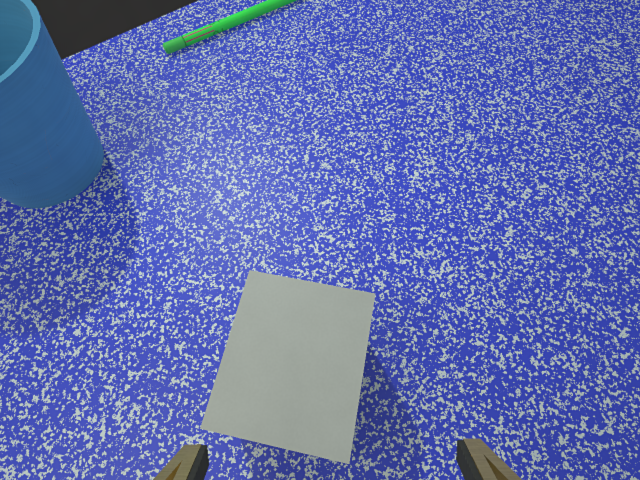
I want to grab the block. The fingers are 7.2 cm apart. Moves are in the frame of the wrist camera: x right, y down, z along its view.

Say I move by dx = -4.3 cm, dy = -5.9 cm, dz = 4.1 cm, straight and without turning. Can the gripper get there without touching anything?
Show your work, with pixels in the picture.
Path of the gripper's tip: (331, 451) to (218, 245)
Height above the table: 5.2 cm to 4.4 cm
After 4.4 cm, a finger hits the block at (369, 317).
Answer: No

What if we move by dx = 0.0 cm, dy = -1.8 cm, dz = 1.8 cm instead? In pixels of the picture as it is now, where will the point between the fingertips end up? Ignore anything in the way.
(330, 369)

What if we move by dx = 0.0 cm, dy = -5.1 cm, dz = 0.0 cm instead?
(331, 277)

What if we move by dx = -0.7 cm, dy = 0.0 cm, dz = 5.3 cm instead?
(310, 385)
